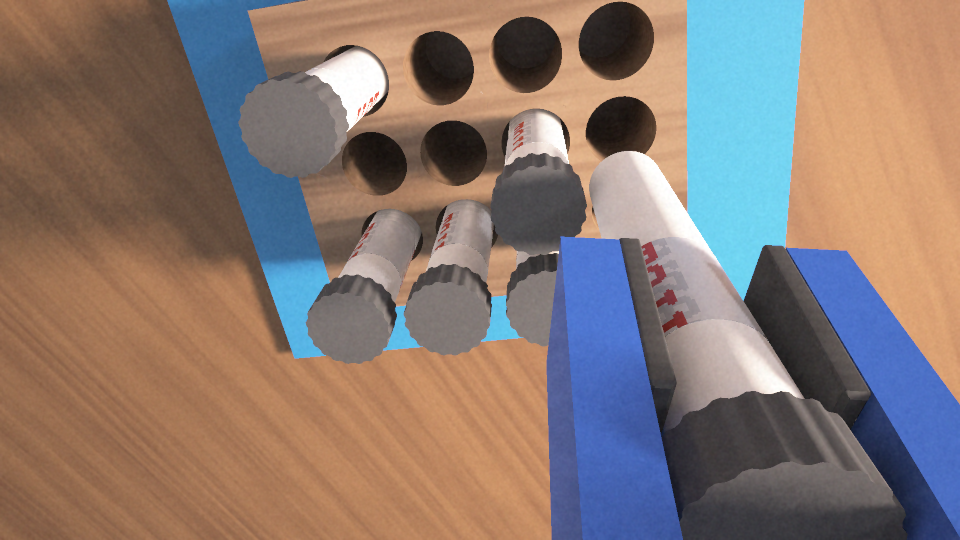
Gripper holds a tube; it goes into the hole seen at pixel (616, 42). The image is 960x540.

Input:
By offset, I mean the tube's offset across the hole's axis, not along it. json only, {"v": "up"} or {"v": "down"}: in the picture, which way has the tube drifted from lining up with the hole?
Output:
{"v": "down"}
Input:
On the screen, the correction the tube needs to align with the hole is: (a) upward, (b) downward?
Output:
(a) upward
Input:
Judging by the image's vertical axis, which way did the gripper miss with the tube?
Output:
Down
